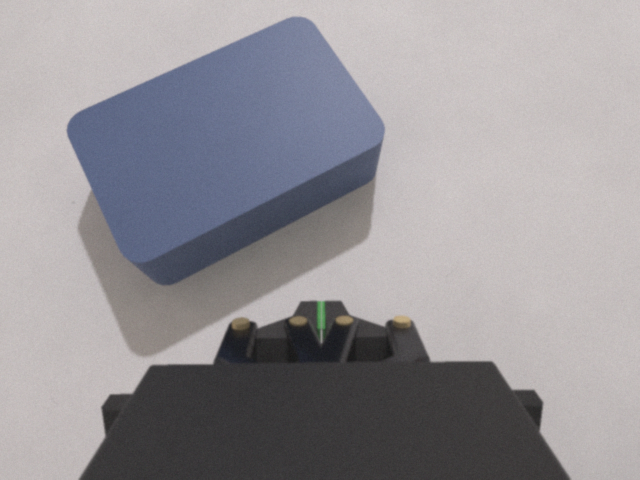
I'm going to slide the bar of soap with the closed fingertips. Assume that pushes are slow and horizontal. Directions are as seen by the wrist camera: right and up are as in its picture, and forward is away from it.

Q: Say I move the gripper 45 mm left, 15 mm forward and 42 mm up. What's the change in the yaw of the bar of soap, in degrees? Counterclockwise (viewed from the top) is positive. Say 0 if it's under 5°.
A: -29
